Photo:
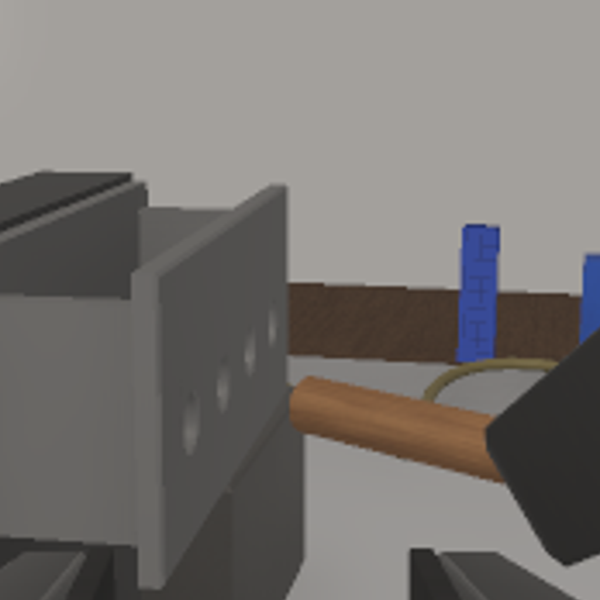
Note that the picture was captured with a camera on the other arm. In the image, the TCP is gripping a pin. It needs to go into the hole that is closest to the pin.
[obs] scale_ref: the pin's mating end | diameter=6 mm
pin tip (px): (307, 404)
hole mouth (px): (191, 421)
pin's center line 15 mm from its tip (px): (426, 432)
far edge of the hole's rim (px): (198, 422)
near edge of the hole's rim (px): (184, 421)
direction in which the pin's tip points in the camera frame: [-0.74, -0.16, 0.65]
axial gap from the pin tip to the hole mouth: 12 mm
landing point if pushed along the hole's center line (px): (197, 398)
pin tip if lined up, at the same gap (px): (303, 427)
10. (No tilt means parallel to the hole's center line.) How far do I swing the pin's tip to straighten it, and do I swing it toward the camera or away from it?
30°, toward the camera
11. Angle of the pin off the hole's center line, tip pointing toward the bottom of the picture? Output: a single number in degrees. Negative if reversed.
-9
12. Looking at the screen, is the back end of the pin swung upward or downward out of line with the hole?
downward
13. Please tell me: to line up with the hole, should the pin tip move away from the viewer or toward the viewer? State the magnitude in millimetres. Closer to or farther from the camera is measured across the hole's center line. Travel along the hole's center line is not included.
toward, 2 mm
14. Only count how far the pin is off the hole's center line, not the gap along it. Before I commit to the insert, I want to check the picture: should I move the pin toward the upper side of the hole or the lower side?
Move it toward the lower side in the picture.
